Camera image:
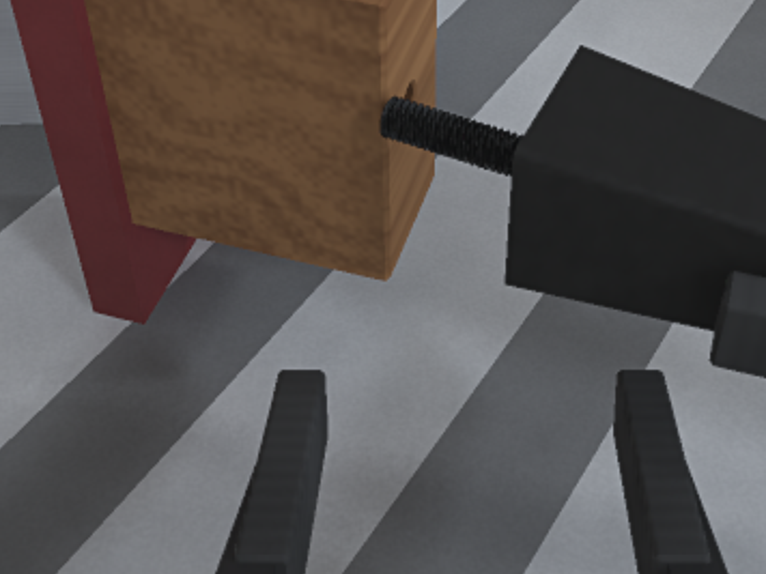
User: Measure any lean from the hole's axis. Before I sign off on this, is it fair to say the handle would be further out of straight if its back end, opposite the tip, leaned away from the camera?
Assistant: No
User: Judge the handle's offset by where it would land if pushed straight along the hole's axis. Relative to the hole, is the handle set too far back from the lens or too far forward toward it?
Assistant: Too far forward toward the lens, 12.5 mm.
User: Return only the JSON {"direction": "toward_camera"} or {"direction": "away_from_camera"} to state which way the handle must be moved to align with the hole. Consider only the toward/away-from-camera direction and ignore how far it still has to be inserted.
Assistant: {"direction": "away_from_camera"}
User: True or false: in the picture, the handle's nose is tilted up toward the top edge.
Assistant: True
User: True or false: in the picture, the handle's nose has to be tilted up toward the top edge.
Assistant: False
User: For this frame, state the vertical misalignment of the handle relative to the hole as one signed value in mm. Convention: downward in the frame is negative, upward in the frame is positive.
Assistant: -2.0 mm
